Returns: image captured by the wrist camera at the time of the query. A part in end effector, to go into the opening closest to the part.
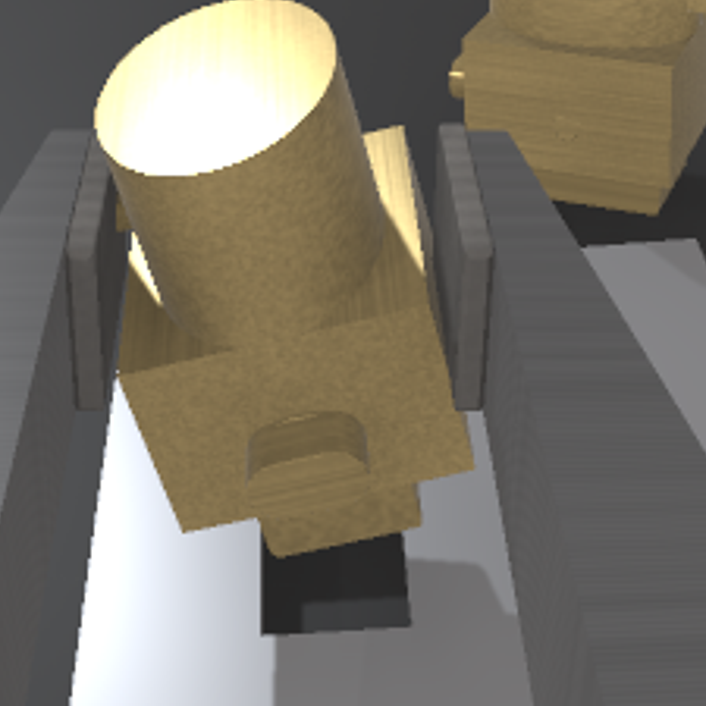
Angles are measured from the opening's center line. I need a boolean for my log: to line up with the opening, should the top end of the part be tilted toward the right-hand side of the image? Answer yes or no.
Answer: yes

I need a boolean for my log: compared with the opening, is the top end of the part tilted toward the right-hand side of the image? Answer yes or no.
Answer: no

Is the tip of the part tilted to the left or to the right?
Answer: The tip is tilted to the right.

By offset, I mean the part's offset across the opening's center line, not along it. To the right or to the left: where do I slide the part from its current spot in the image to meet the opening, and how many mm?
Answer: To the left, 1.8 mm

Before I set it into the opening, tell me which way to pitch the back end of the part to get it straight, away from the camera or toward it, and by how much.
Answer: Away from the camera by 3°

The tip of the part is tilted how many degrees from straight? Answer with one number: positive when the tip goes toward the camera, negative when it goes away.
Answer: -3°
